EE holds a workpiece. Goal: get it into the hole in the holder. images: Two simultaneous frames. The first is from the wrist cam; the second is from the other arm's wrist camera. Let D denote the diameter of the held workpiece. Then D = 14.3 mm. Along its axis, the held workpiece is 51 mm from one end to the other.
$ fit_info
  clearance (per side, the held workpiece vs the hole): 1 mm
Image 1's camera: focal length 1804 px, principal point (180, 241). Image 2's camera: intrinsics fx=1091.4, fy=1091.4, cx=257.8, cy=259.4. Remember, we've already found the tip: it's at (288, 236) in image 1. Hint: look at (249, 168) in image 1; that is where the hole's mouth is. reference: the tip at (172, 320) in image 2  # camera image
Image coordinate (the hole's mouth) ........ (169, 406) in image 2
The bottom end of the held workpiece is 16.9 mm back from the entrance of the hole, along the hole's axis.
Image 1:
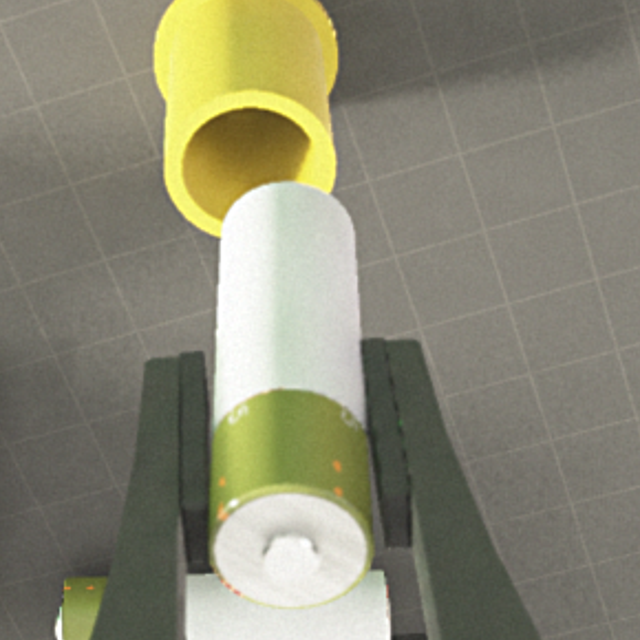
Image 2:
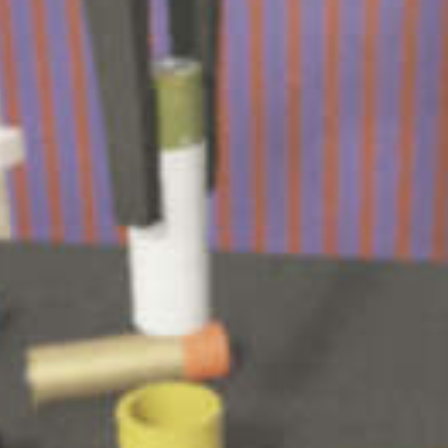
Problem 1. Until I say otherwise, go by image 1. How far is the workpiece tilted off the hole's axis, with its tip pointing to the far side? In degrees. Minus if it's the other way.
-1

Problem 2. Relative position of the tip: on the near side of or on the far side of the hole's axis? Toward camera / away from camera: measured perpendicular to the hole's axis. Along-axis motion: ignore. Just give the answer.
Near side

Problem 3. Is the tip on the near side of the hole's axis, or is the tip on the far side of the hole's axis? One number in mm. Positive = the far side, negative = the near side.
-0.6

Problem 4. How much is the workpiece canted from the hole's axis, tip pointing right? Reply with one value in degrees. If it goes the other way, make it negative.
2

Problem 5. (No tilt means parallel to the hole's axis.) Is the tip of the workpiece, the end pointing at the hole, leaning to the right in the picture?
Yes

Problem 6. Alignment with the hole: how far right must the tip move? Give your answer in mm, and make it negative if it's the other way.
-3.9
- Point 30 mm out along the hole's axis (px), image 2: (161, 264)
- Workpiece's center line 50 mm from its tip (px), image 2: (161, 65)
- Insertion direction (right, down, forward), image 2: [0.02, 0.93, 0.36]
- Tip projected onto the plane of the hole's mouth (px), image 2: (176, 397)
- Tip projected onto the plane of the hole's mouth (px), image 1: (283, 161)
